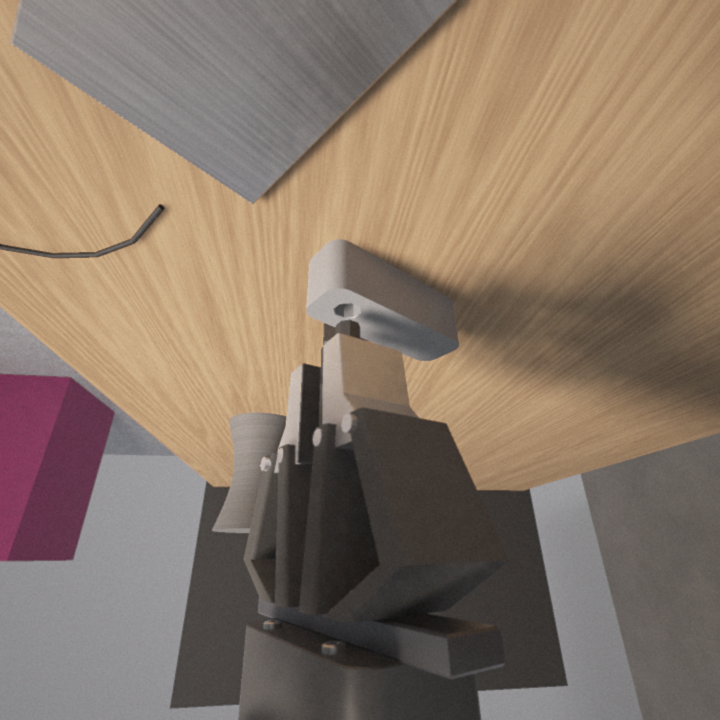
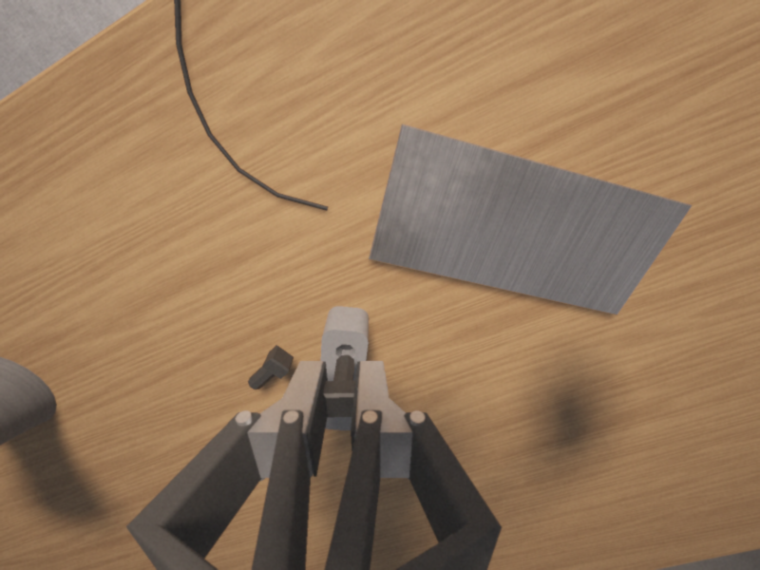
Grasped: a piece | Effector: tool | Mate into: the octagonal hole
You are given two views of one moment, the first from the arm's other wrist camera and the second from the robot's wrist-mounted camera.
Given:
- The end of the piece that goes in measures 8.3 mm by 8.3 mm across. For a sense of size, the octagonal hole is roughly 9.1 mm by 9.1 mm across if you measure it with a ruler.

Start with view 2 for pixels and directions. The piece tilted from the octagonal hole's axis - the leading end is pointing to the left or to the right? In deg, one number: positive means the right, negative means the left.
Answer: -1
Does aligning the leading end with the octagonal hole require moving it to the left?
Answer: yes
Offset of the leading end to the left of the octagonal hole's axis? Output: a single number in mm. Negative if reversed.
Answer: -0.7
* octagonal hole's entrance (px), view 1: (347, 311)
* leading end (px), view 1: (348, 325)
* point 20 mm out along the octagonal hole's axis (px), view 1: (346, 360)
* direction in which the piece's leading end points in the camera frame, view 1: [0.00, -0.89, 0.46]
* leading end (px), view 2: (345, 361)
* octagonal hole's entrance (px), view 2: (345, 352)
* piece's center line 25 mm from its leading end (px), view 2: (340, 402)
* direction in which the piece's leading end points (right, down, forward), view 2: [-0.02, -0.43, 0.90]
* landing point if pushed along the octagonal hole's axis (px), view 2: (346, 352)
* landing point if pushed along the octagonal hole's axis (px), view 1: (348, 310)
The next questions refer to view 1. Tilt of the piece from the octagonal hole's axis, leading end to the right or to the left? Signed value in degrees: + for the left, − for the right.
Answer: -1
